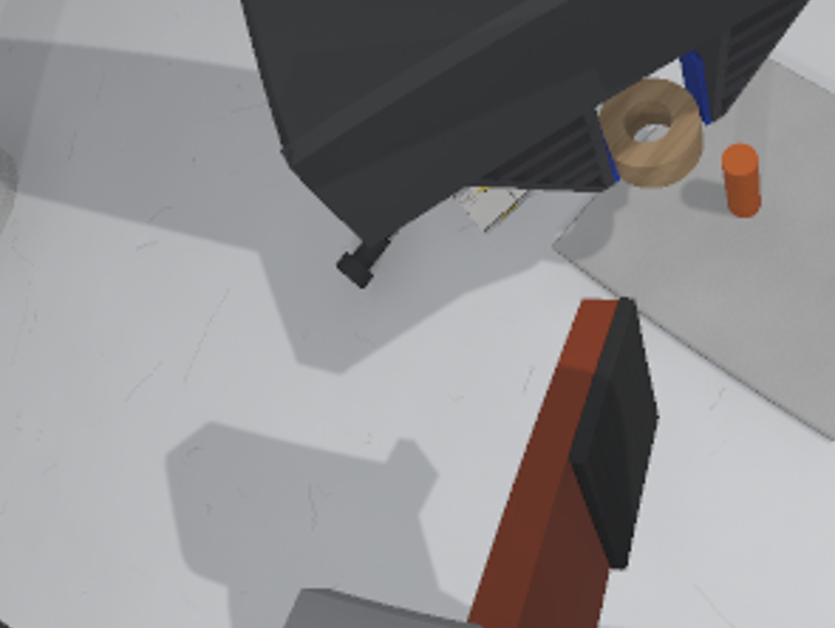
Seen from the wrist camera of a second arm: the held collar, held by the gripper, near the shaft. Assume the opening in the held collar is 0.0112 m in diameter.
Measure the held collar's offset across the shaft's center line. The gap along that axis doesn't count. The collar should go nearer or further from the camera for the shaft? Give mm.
Further, 10.2 mm.

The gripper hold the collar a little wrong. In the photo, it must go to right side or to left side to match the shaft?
Right side

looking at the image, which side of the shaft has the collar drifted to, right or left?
left
